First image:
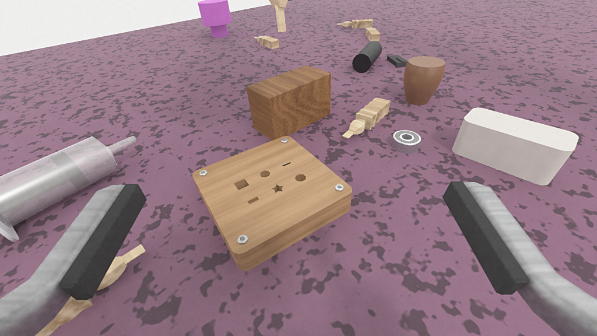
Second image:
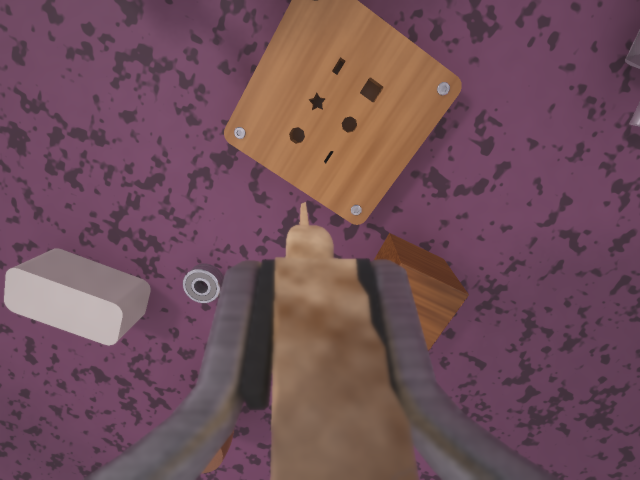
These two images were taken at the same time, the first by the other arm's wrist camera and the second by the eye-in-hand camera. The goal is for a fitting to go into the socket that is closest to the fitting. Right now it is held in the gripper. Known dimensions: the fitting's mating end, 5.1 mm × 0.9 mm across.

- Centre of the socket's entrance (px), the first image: (286, 164)
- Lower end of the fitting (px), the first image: (282, 31)
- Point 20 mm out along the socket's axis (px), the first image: (283, 132)
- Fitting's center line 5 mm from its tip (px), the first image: (280, 17)
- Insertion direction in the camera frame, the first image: [0.05, 0.77, 0.64]
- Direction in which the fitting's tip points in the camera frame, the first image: [0.11, 0.90, 0.42]
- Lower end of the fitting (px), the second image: (302, 213)
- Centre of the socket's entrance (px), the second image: (328, 156)
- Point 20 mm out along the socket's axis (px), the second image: (325, 164)
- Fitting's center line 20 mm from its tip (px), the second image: (310, 277)
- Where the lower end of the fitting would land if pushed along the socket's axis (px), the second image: (322, 167)
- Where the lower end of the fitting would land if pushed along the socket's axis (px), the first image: (293, 161)

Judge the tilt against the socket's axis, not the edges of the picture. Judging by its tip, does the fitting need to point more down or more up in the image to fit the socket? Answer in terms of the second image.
down

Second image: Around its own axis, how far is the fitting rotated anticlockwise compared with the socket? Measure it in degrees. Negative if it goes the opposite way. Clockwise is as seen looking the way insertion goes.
28

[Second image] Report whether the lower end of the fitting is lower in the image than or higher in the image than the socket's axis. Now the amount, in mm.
4 mm lower
